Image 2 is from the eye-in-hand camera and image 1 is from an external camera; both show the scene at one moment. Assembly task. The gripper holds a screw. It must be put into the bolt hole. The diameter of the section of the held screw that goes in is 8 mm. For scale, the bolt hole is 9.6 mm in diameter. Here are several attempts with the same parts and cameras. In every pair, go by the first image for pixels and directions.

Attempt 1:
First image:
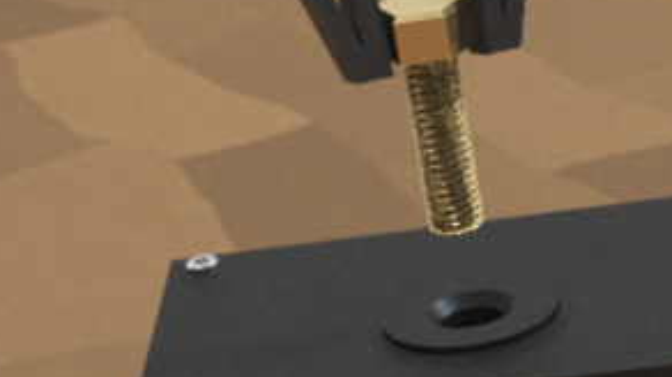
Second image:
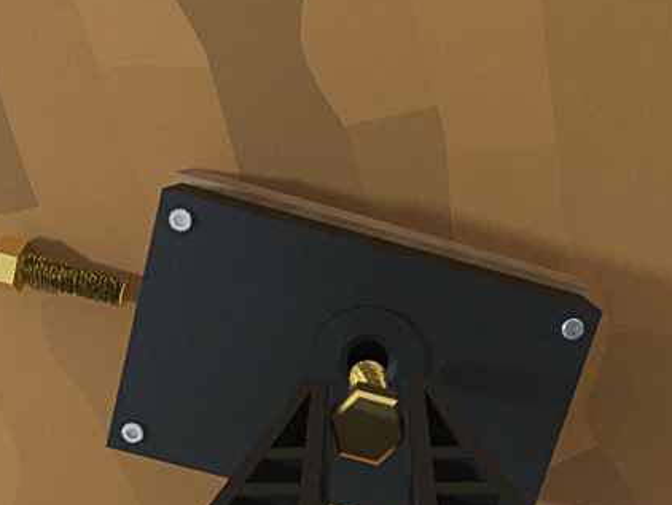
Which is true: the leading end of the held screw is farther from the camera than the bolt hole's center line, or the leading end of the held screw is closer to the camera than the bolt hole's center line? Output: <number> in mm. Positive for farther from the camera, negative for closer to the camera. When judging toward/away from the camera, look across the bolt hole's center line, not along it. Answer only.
0.0
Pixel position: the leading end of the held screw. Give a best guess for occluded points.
[456, 225]
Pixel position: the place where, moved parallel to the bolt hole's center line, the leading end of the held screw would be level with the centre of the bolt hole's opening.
[470, 308]
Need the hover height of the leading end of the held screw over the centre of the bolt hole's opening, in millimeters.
13.1 mm

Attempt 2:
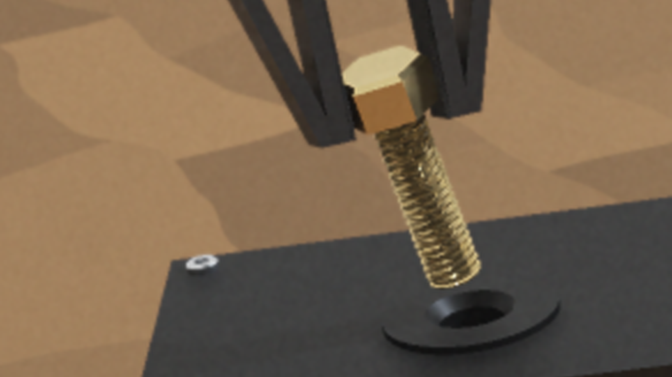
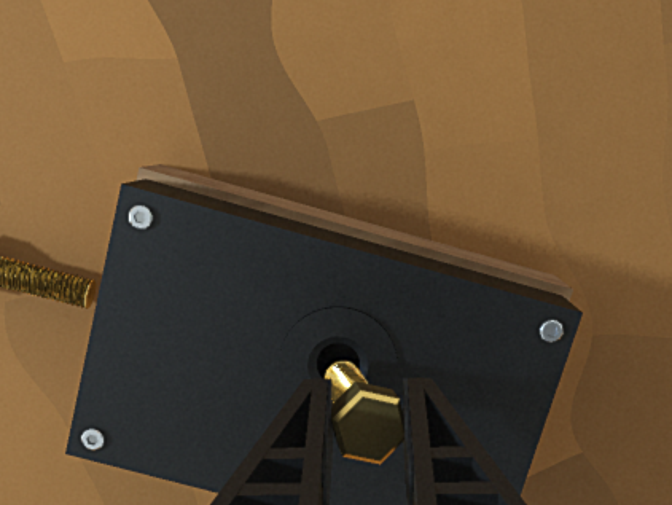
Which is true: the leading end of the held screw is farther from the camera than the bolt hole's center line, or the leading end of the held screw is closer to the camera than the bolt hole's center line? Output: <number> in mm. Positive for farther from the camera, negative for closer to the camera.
+1.2
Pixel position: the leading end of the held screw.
[455, 276]
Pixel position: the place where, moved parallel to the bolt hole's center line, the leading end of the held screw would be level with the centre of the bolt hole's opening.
[460, 307]
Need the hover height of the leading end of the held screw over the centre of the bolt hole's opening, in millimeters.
4.9 mm
